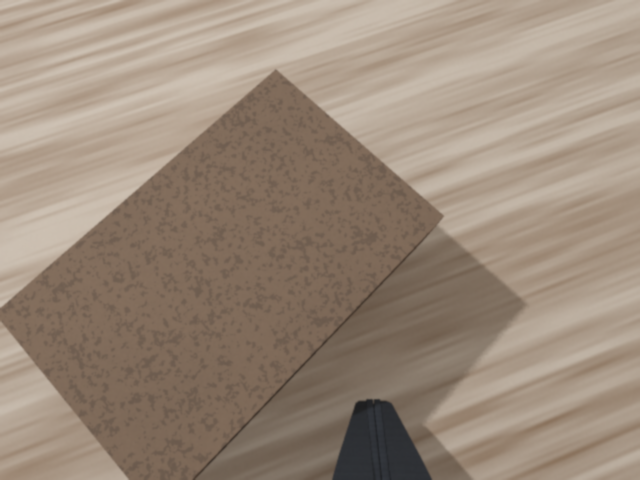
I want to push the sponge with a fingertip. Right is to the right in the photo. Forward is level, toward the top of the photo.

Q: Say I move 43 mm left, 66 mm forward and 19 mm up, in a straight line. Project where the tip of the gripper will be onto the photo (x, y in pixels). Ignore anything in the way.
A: [211, 155]

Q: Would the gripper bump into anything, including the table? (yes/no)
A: yes
